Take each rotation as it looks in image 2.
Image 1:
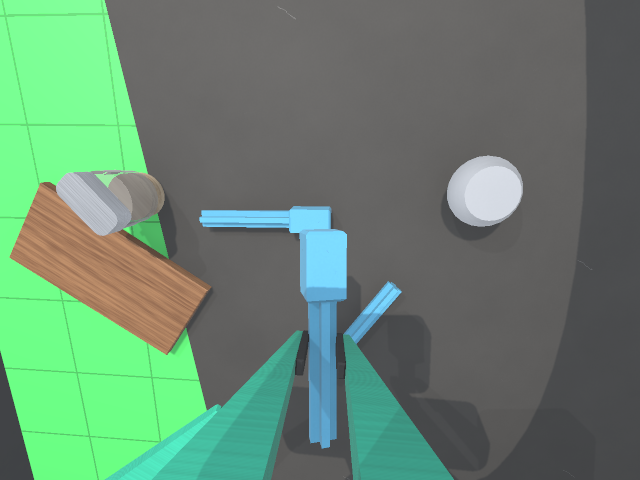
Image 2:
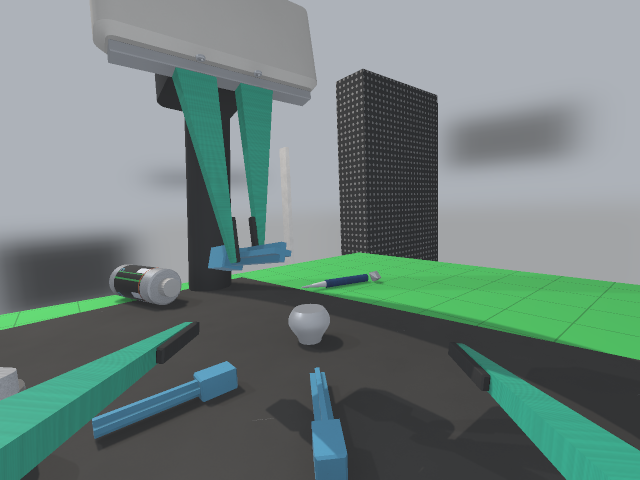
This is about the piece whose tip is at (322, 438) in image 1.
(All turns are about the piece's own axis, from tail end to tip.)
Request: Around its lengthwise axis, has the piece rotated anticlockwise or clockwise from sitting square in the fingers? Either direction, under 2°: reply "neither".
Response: clockwise
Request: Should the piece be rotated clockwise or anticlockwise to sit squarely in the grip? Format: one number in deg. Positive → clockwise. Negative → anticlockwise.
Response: -15
